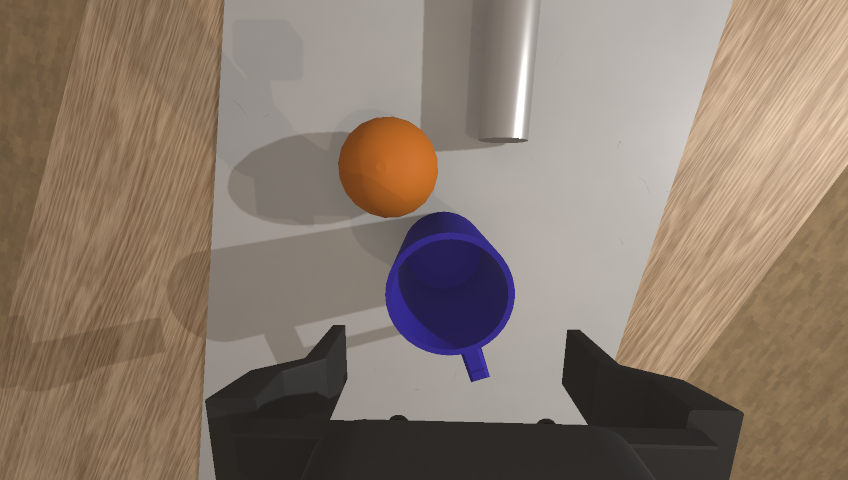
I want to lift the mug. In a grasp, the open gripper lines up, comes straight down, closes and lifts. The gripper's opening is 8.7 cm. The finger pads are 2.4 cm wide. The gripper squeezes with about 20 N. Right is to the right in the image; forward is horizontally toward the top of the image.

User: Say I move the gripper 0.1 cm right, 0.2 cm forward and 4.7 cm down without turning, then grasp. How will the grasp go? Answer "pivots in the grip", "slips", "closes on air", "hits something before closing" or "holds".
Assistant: holds

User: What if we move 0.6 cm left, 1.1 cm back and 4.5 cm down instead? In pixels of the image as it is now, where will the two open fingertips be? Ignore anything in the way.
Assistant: (357, 326) and (517, 329)

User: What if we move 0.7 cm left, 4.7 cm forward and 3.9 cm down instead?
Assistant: (347, 224) and (524, 226)

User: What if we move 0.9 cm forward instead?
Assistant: (344, 332) and (565, 336)

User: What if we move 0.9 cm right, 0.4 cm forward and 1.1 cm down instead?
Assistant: (373, 331) and (576, 335)
